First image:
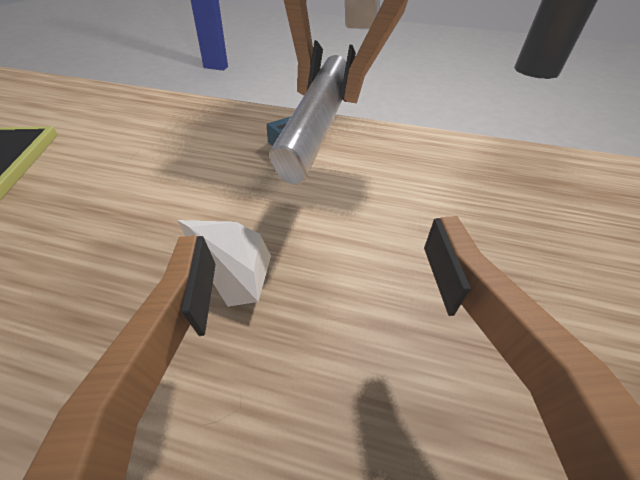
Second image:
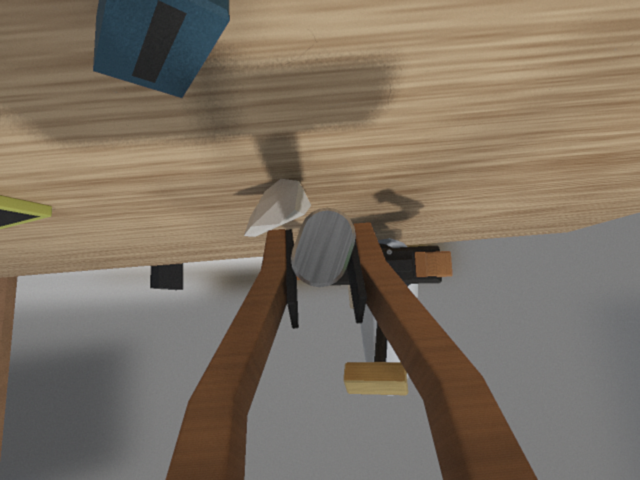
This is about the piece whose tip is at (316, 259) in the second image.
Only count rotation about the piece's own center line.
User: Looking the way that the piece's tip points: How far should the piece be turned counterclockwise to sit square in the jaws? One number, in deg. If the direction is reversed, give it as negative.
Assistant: 23

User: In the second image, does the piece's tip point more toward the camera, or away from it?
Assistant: away

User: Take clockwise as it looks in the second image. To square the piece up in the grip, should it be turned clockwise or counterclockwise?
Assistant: counterclockwise

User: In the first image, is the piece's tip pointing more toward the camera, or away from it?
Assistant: toward
